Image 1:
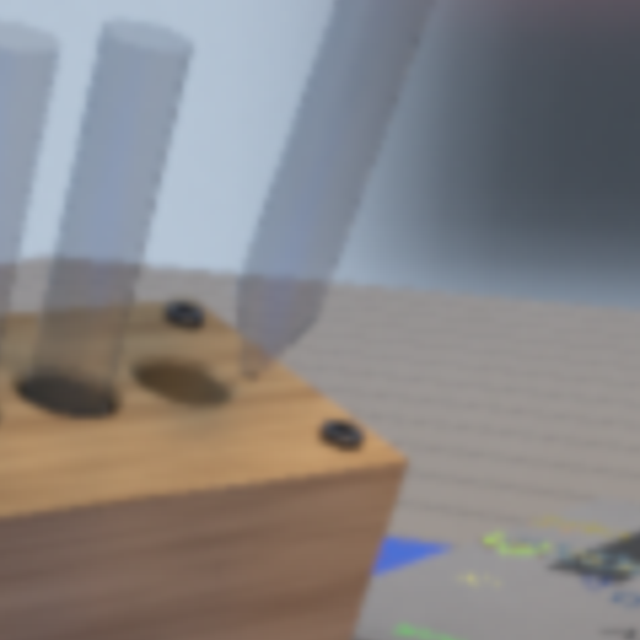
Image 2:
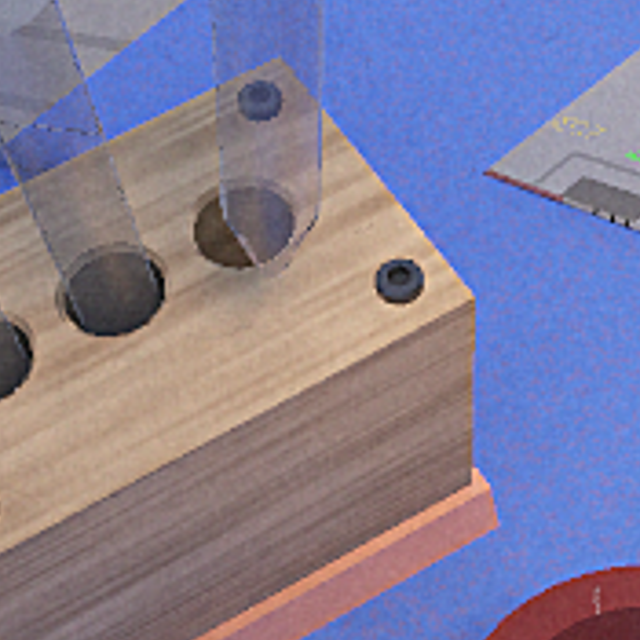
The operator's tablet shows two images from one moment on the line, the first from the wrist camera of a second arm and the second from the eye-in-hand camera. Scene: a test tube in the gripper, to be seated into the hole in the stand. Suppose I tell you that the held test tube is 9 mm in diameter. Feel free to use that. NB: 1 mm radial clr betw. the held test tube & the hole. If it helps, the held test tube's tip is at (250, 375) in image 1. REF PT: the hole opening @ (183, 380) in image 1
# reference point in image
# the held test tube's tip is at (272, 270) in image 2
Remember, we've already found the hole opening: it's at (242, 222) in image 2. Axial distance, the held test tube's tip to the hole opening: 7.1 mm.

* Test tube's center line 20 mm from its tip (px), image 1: (315, 193)
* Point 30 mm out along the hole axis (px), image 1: (249, 122)
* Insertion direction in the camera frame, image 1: [-0.17, 0.83, 0.53]
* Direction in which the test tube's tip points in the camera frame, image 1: [-0.27, 0.88, 0.40]
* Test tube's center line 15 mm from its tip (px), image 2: (269, 149)
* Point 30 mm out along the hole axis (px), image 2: (191, 3)
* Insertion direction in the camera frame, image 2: [0.13, 0.48, 0.87]
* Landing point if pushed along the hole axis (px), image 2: (281, 312)
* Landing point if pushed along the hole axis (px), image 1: (234, 434)

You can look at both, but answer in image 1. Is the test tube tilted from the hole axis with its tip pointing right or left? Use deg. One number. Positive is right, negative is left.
-4

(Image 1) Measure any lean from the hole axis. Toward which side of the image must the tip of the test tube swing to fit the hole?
Right

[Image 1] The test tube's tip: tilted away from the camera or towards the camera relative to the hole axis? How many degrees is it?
Towards, 9°

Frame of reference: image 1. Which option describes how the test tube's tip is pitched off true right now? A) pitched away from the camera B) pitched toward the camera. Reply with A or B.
B

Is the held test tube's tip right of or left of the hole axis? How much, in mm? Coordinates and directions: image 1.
Right, 6.8 mm

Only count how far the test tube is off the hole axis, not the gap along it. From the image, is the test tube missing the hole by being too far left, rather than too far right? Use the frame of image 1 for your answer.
No

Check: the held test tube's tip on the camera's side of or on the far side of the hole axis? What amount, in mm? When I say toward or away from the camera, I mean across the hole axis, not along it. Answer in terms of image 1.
Camera's side, 10.8 mm

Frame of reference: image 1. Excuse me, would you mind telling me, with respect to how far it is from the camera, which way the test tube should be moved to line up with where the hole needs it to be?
Farther from the camera
